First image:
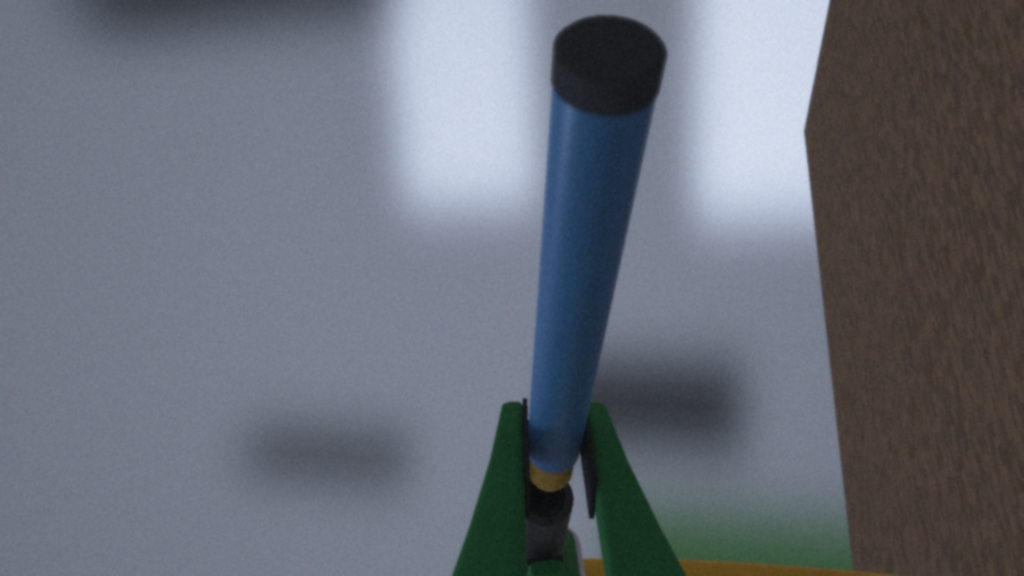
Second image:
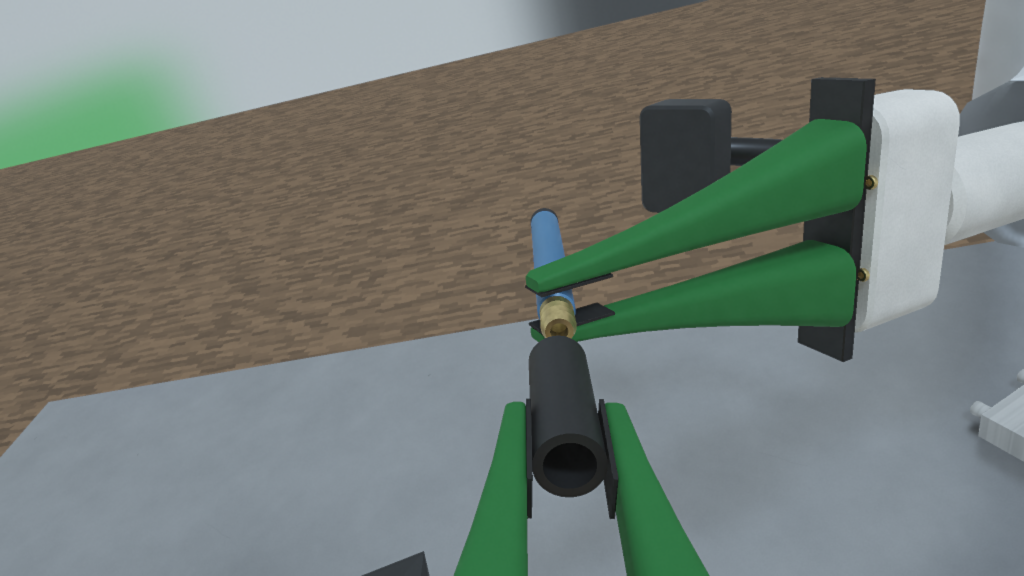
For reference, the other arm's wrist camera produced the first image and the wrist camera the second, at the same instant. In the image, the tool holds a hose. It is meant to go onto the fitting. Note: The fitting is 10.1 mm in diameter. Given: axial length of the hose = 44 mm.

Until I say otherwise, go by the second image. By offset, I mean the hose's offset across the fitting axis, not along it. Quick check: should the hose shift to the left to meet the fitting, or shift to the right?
It should shift to the right.
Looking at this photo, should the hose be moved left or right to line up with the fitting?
It should be moved right.
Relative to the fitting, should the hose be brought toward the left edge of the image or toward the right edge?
It should be brought toward the right edge.
